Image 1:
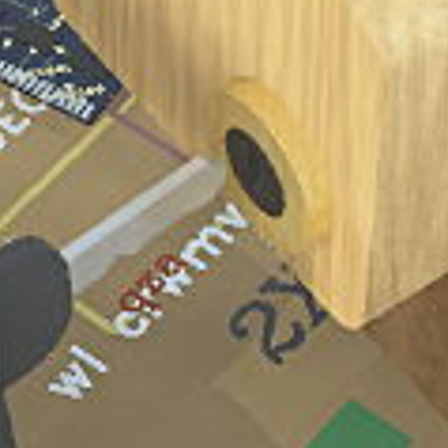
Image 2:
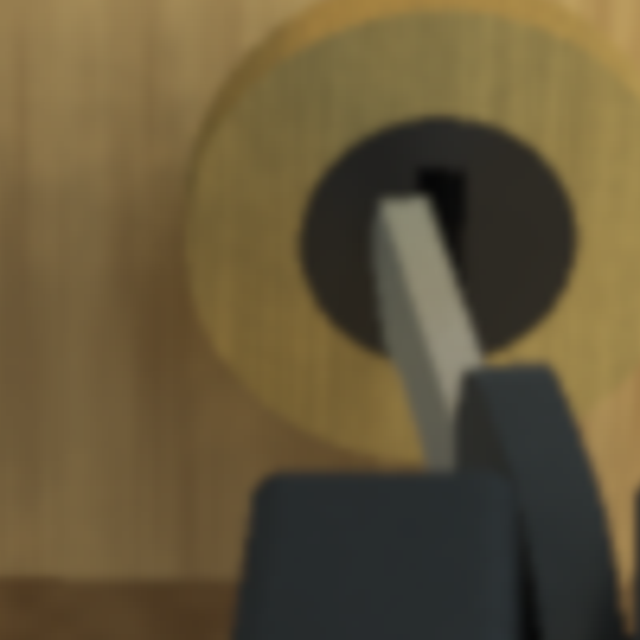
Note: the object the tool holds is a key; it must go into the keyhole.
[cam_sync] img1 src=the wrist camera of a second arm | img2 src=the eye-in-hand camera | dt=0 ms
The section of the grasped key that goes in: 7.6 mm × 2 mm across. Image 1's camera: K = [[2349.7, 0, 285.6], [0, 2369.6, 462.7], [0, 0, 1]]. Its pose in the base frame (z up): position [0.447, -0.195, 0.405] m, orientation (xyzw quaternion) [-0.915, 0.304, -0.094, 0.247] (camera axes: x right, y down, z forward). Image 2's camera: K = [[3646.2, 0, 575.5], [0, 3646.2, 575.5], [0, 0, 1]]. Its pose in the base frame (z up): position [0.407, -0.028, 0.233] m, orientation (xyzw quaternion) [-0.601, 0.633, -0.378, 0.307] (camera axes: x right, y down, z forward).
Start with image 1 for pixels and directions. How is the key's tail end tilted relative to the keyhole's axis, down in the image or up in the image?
Down
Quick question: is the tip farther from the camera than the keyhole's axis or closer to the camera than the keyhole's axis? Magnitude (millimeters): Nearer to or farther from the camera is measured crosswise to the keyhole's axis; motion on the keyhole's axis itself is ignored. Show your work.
Image 1: tip at (221, 167), keyhole at (254, 172)
Image 2: tip at (395, 247), keyhole at (438, 243)
Let g be the gap along the axis, d the offset away from image 1's camera, and s the offset downward in image 1
s ≈ -2.9 mm
In image 1 it looks 3.5 mm out along the axis: 0.93 g + 0.37 d = 3.5
In image 2 it looks -2.0 mm across the axis (right is positive): -0.65 d + 0.76 s = -2.0
Solving: g = 3.9 mm, d = -0.3 mm
Answer: 0.3 mm closer
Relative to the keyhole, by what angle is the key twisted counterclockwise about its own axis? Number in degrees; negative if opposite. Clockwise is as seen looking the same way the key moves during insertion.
4
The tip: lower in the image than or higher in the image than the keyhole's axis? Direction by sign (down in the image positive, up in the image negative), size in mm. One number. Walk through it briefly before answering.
Tip at (221, 167), keyhole at (254, 172)
Gap along the axis ≈ 3.9 mm
Pushed straight in, it lands at (244, 153)
Its miss has a component of 21.8 px up in the image
Scale that way ≈ 7.57 px/mm
Offset = 21.8 / 7.57 = 2.9 mm
Answer: -2.9
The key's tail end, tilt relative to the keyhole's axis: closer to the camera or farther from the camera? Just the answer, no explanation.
Closer
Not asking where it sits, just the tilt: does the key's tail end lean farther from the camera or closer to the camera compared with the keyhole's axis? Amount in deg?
4° closer
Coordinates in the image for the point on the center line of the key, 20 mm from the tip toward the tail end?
(106, 247)
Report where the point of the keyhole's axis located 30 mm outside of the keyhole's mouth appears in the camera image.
(69, 282)
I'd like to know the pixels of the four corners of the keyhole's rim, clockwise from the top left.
(249, 147), (260, 159), (260, 197), (249, 185)
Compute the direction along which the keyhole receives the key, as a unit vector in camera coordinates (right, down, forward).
[0.80, -0.51, 0.32]
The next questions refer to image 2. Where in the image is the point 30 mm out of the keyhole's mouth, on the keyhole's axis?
(479, 571)
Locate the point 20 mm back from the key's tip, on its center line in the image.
(463, 451)
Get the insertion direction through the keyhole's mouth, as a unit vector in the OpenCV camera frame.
[-0.09, -0.53, 0.84]
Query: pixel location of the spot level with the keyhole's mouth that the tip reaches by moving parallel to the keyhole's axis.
(392, 210)
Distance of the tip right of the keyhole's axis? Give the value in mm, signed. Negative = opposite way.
-2.0
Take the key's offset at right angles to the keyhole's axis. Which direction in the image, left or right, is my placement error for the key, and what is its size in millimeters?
Left, 2.0 mm
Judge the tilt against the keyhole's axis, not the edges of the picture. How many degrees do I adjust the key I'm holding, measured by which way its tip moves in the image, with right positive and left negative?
6°
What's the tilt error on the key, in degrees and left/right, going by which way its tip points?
6° left
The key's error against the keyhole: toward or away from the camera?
Toward
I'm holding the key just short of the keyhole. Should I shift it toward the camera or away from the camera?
I should shift it away from the camera.
